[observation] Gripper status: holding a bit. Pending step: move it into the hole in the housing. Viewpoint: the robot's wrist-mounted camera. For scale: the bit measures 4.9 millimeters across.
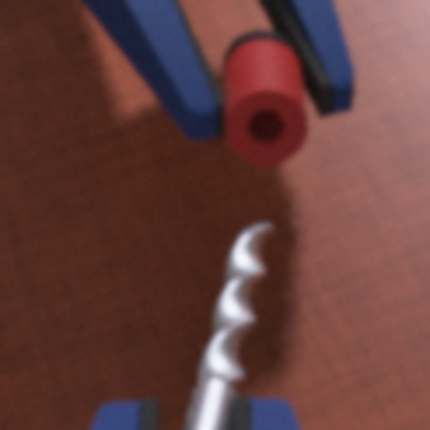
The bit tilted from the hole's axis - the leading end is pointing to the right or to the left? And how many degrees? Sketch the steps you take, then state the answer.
Leading end at (254, 234)
30 mm back along its center line: (226, 354)
If it were straight, that would be at (264, 365)
The difference has a component of 36.6 px to the left
At about 9.06 px/mm, that's 36.6 / 9.06 = 4.0 mm
Its rear end leans asin(4.0 / 30) = 8° that way, so its leading end points to the right
Answer: Right, 8°
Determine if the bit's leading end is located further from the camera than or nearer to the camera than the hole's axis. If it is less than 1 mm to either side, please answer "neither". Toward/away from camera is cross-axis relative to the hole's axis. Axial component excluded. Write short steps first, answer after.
Leading end at (254, 234), hole at (267, 128)
Gap along the axis ≈ 27.7 mm
Pushed straight in, it lands at (248, 140)
Its miss has a component of 10.8 px further from the camera
Scale that way ≈ 6.44 px/mm
Offset = 10.8 / 6.44 = 1.7 mm
Answer: Further
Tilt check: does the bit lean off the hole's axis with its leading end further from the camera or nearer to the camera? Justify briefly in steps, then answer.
Leading end at (254, 234)
30 mm back along its center line: (226, 354)
If it were straight, that would be at (264, 365)
The difference has a component of 12.1 px nearer to the camera
At about 7.88 px/mm, that's 12.1 / 7.88 = 1.5 mm
Its rear end leans asin(1.5 / 30) = 3° that way, so its leading end points further from the camera
Answer: Further
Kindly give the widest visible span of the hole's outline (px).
37 px
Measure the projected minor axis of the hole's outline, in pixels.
33 px
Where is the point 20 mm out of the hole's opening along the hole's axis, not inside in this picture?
(273, 192)
